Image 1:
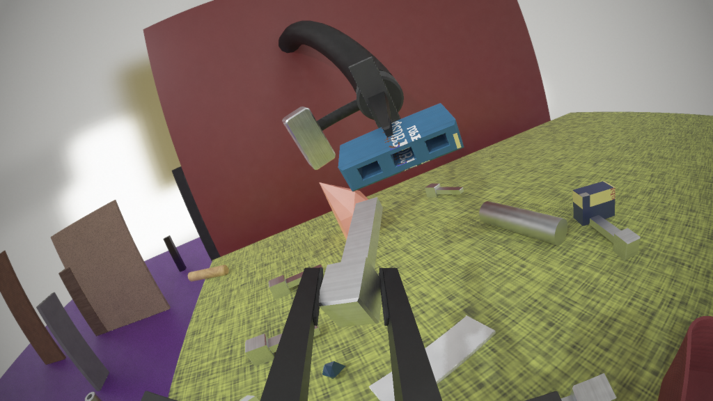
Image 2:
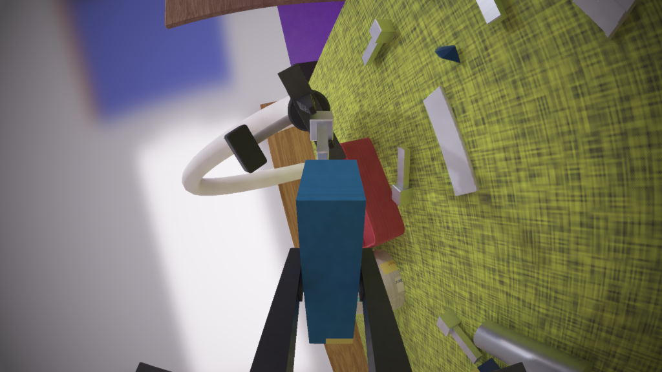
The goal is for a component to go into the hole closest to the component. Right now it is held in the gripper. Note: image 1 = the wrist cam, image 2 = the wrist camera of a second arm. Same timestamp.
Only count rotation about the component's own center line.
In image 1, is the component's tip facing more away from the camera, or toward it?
away

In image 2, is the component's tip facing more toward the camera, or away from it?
toward

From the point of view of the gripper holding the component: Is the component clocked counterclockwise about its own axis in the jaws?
yes

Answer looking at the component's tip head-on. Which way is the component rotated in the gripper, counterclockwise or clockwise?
clockwise
